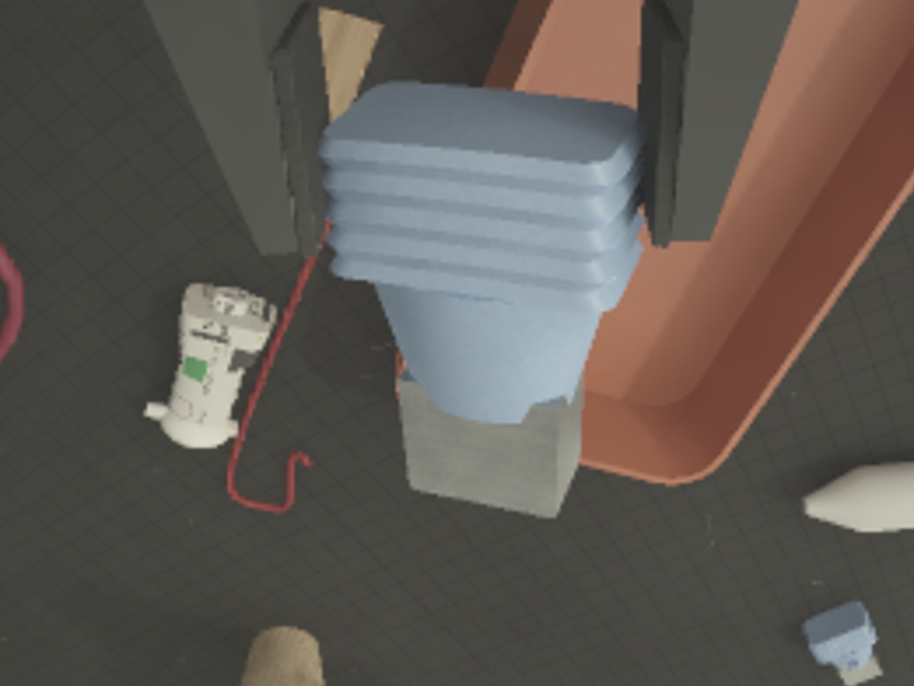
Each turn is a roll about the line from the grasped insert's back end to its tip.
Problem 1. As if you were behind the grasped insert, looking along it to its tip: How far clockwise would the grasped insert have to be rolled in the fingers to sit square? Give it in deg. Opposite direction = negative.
-18.7
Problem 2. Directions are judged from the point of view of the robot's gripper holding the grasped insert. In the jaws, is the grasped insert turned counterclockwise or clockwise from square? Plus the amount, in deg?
clockwise, 18.7°
